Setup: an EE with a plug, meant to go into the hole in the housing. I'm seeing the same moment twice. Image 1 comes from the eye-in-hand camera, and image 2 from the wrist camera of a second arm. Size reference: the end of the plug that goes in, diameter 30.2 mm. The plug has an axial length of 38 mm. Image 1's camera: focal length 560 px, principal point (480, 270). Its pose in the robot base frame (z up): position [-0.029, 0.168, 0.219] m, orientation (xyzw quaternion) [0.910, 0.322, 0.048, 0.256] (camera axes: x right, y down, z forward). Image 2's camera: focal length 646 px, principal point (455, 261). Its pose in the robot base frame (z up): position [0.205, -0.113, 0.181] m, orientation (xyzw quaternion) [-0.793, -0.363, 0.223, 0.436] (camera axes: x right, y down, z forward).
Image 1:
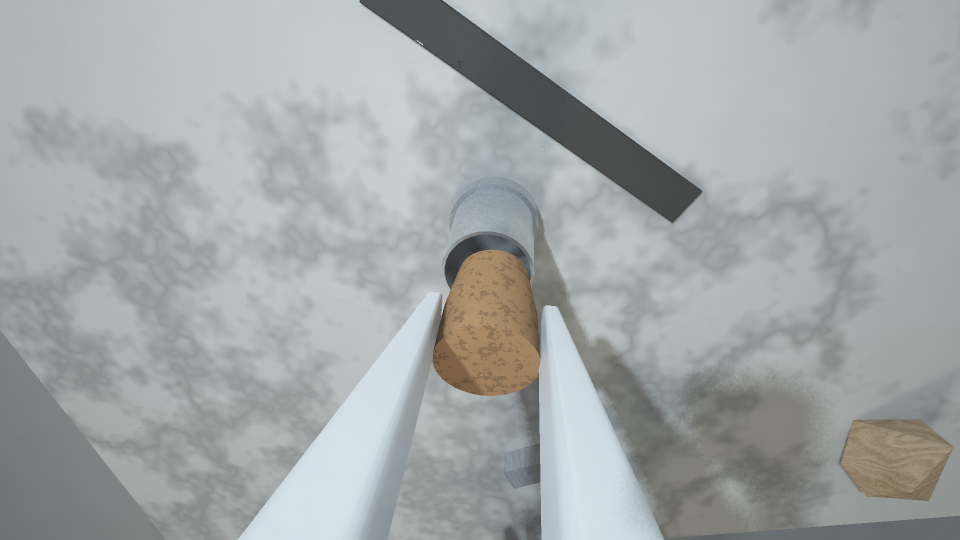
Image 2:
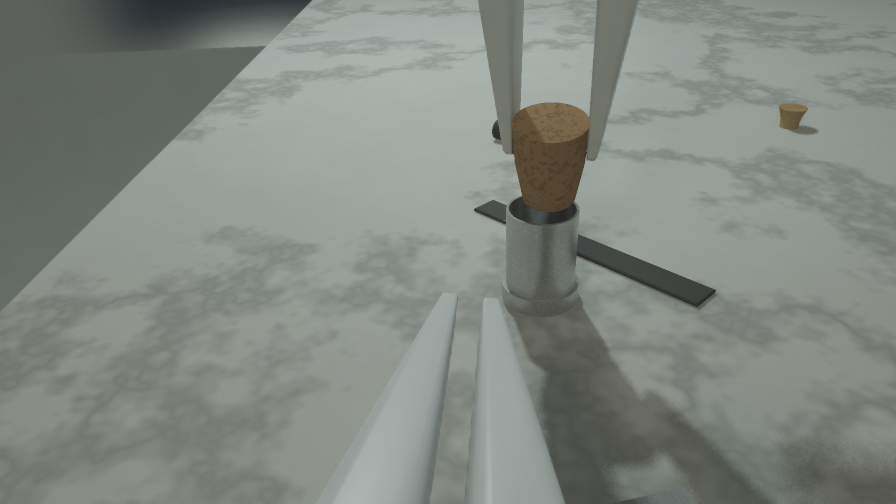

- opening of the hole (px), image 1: (487, 273)
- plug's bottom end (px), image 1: (493, 276)
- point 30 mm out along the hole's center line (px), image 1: (481, 322)
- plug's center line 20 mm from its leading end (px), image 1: (489, 318)
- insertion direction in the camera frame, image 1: [0.08, -0.50, 0.86]
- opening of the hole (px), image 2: (542, 208)
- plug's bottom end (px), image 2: (548, 195)
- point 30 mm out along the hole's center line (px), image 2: (544, 145)
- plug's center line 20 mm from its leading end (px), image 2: (549, 158)
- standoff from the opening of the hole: 5 mm
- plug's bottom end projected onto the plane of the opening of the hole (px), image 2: (548, 206)
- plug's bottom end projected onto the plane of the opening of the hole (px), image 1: (494, 268)
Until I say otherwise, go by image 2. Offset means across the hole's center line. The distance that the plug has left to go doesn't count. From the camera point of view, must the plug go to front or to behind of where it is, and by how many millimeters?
To front, 2 mm
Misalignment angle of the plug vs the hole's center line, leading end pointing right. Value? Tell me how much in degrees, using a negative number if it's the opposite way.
1
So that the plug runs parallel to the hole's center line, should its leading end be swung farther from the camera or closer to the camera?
closer
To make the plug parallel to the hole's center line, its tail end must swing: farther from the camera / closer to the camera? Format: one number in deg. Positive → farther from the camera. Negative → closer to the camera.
12
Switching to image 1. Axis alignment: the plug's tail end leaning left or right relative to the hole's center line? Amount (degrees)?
1 degree right
